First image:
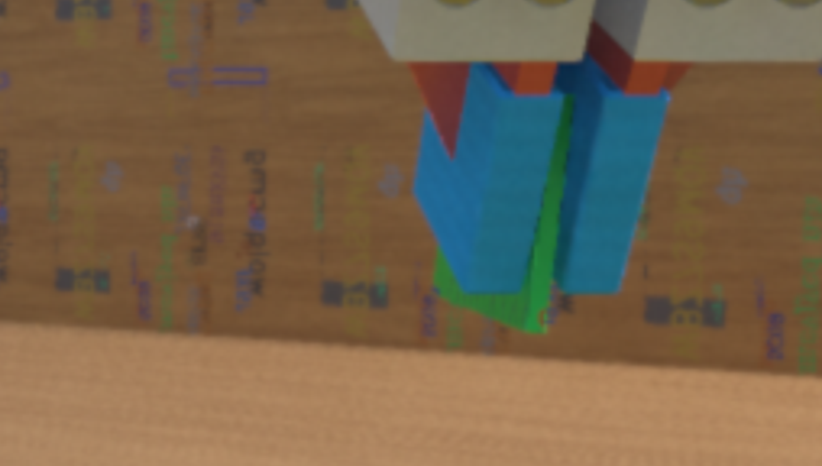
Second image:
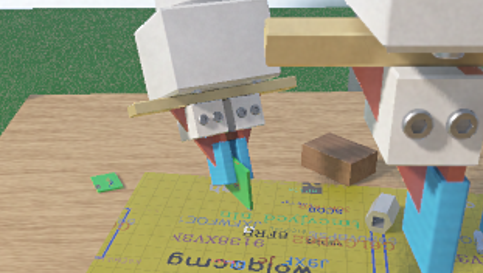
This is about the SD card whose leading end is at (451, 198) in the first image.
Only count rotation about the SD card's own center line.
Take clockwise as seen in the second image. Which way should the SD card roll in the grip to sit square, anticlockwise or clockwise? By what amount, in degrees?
6.2 degrees clockwise
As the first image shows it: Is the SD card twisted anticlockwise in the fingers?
No
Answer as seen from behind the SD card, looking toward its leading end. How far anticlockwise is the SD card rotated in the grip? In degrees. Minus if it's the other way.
-6.2
